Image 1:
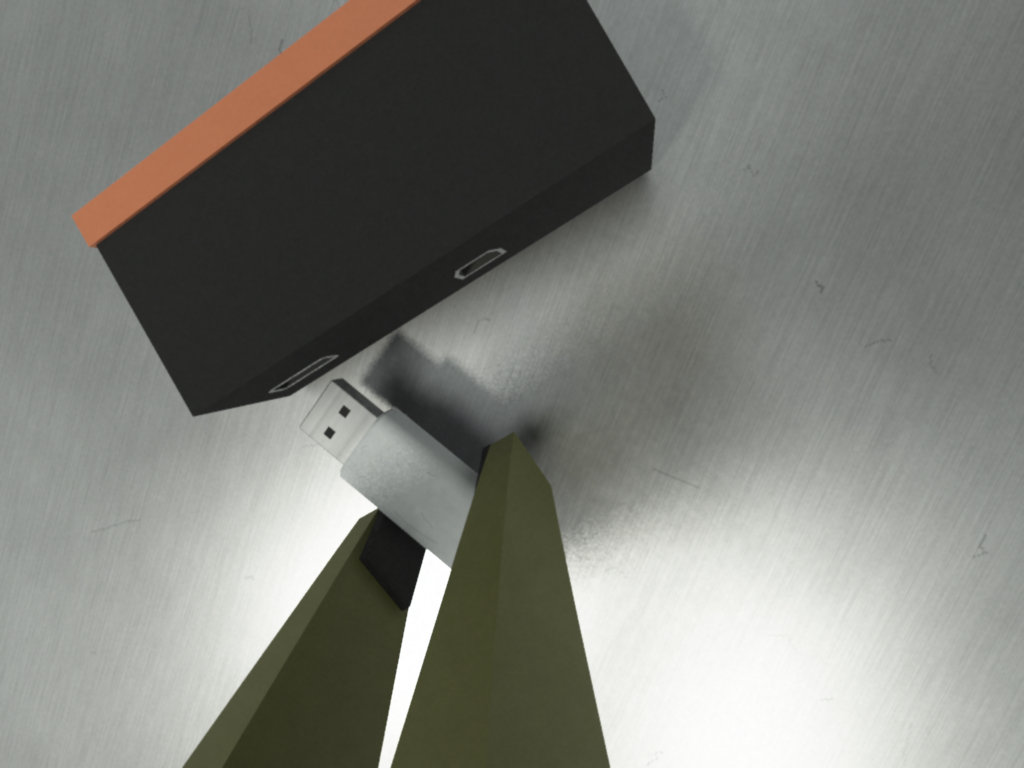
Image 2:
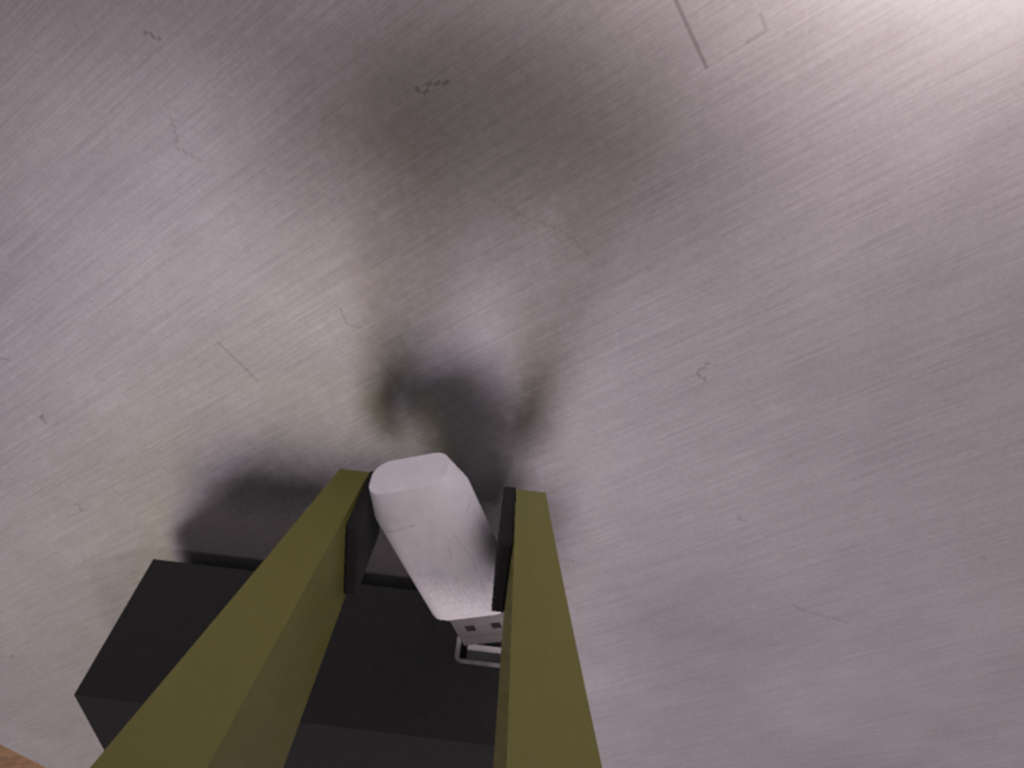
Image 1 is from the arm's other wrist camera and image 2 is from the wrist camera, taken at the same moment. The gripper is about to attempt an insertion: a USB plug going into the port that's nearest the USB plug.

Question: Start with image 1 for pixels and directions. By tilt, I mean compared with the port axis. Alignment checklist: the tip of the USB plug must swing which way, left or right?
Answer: right

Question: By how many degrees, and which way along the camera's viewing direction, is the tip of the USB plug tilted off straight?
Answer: 11° away from the camera

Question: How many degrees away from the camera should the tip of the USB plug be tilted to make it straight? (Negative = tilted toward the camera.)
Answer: -11°
